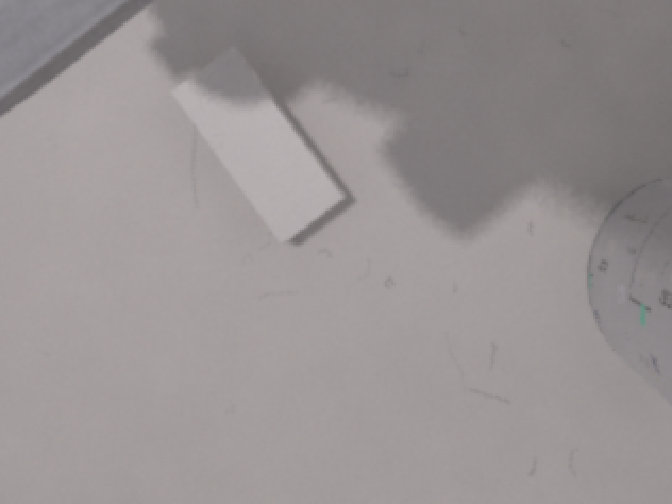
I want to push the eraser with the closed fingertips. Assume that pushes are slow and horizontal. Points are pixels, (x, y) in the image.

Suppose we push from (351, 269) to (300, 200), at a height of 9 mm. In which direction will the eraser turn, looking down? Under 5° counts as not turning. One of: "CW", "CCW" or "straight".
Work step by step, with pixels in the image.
In the image, it goes mostly up.
The center of mass is at (260, 144).
The push's line passes through the center of mass.
Pushing up, through the center of mass, slides it with almost no turn.
Answer: straight
